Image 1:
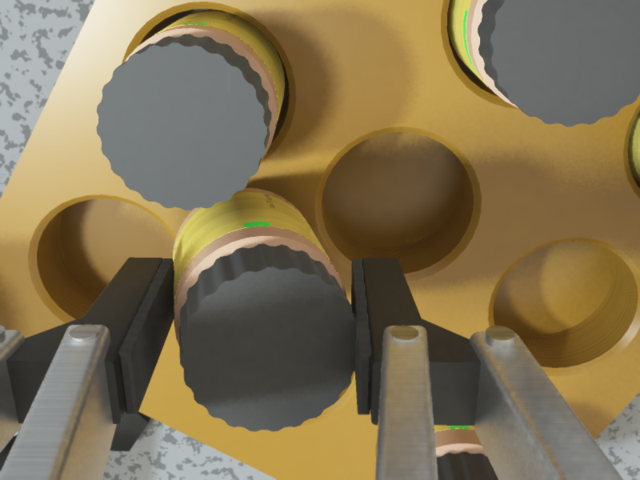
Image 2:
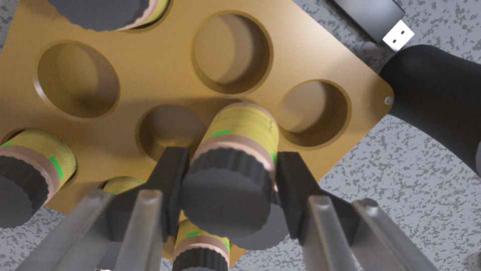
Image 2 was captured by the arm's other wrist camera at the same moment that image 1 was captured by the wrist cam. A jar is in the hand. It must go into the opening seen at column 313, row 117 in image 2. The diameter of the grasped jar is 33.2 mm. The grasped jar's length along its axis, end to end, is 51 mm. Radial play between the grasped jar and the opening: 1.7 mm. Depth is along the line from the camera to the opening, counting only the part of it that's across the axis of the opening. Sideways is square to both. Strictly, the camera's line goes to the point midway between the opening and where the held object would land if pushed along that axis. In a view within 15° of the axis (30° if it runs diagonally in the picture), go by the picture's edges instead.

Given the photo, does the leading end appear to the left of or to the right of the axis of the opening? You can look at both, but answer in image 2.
left
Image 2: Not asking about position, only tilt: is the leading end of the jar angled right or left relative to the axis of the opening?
right
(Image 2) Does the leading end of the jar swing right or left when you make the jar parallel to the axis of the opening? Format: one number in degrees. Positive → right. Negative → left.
-12.1
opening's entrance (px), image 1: (108, 270)
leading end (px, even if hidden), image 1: (244, 253)
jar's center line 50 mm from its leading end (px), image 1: (272, 349)
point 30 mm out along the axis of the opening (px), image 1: (69, 331)
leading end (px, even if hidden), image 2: (245, 131)
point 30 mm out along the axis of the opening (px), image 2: (333, 145)
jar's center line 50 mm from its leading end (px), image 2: (223, 203)
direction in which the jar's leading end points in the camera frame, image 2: [0.17, -0.49, 0.85]
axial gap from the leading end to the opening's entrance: 6 mm
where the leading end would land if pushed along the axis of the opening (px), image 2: (244, 126)
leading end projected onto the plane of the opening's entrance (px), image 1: (246, 243)
